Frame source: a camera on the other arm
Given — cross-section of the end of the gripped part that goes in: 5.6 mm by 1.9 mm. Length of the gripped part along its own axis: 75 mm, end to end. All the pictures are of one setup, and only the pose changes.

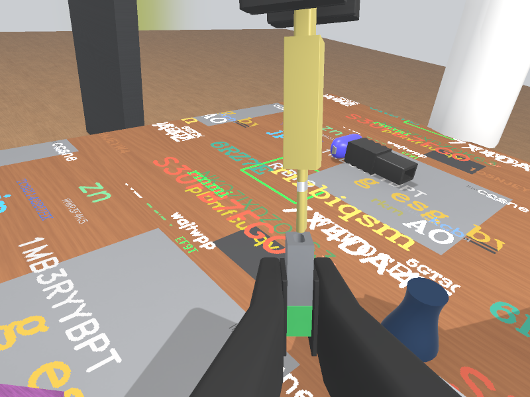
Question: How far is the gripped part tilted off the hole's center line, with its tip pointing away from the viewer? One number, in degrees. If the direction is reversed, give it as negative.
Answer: -3.6

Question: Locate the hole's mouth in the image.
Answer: [299, 238]

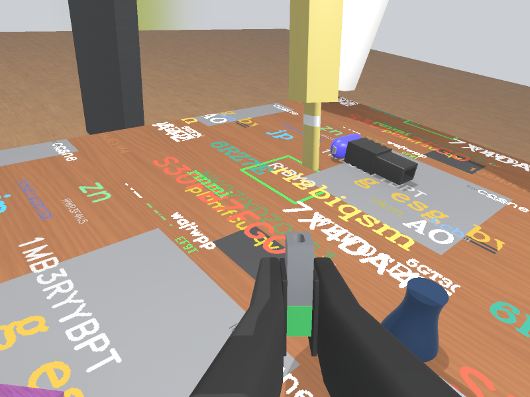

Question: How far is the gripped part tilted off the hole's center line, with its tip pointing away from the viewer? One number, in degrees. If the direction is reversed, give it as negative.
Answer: 4.0

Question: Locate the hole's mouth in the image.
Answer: [299, 238]

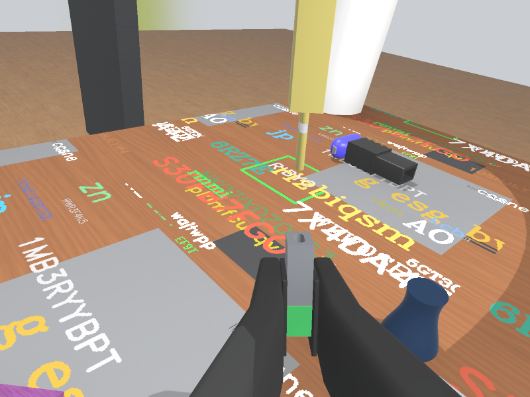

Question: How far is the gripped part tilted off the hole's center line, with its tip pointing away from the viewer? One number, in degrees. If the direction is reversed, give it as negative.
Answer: 13.1

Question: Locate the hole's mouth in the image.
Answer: [299, 238]

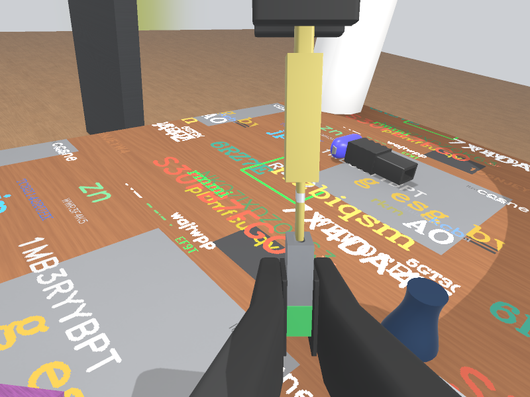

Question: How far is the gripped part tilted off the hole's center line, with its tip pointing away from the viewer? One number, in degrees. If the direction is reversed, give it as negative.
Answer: 0.0

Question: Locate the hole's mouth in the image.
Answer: [299, 238]

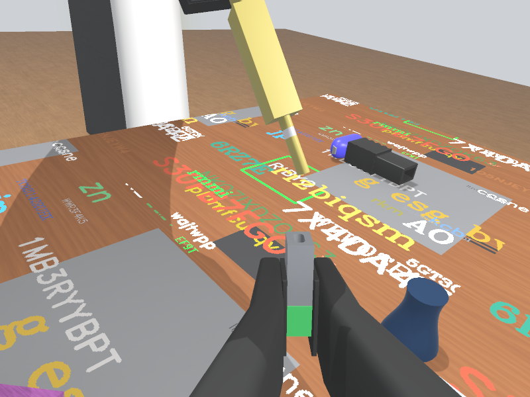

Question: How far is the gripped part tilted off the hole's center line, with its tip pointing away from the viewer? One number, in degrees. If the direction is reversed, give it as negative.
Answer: -7.0

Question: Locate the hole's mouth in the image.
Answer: [299, 238]
